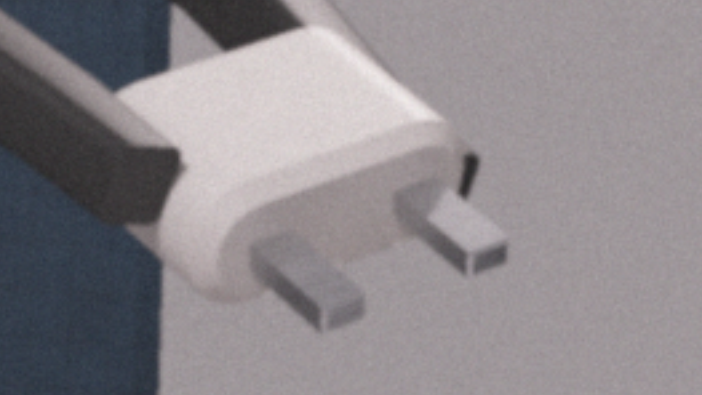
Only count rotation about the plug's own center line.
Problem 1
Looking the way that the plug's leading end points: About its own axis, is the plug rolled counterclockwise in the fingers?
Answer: no
